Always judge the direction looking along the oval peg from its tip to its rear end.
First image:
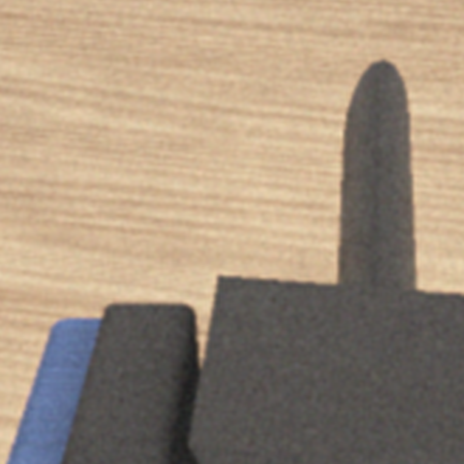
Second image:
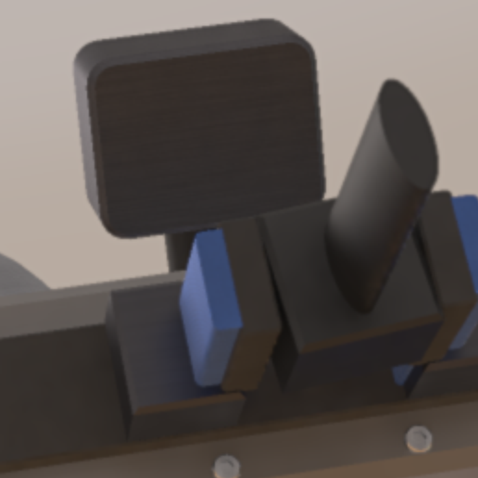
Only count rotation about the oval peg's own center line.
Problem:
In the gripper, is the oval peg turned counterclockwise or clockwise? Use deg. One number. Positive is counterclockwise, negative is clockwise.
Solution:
+5
